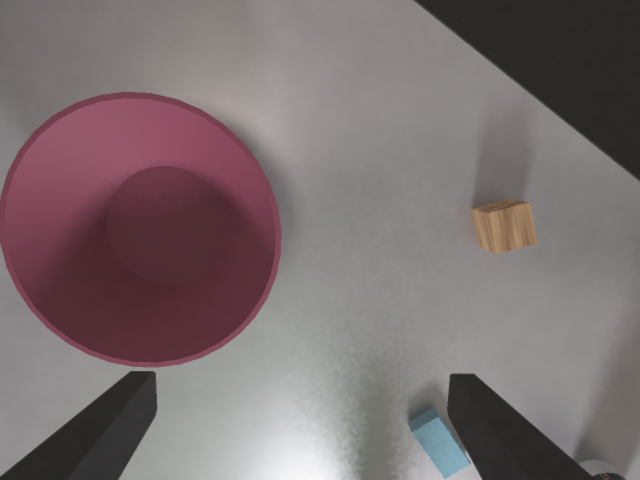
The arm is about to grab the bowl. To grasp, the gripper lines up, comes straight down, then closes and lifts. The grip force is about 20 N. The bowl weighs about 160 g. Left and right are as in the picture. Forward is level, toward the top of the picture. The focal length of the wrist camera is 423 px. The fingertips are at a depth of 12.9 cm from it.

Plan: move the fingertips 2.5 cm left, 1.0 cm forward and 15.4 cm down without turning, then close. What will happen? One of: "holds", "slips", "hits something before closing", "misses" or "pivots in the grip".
pivots in the grip
